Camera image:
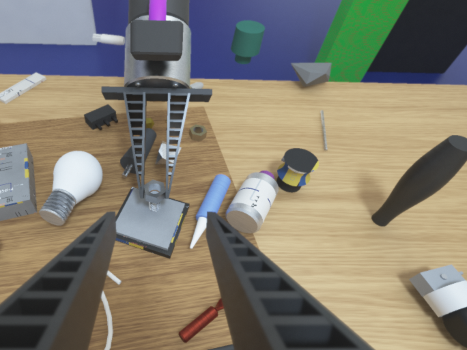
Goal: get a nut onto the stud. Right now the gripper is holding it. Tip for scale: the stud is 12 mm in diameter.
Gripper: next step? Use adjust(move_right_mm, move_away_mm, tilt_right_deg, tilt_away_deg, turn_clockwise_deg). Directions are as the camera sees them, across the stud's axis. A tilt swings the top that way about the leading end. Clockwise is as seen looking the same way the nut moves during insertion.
adjust(0.0, 0.1, 0, 0, 0)
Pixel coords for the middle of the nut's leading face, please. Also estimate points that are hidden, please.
(154, 195)
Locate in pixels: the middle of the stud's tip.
(154, 195)
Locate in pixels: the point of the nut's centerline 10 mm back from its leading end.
(154, 188)
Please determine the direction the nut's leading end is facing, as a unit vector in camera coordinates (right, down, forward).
[-0.02, 0.61, 0.79]
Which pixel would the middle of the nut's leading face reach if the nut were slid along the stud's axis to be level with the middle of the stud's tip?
(154, 195)
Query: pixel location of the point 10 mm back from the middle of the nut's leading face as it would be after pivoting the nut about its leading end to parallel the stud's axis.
(154, 188)
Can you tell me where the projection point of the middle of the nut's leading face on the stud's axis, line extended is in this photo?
(154, 194)
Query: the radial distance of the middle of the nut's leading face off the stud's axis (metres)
0.0001 m
